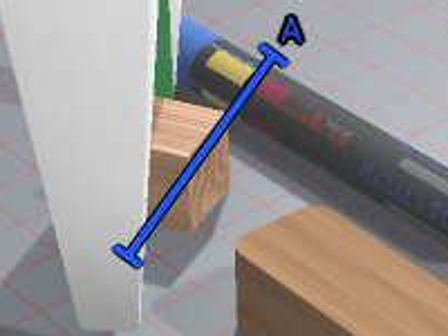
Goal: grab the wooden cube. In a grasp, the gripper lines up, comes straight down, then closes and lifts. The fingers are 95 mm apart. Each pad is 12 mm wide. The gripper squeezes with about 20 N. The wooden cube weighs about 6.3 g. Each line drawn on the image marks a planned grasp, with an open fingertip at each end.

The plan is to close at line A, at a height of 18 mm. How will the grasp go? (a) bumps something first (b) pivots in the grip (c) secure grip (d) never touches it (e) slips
c
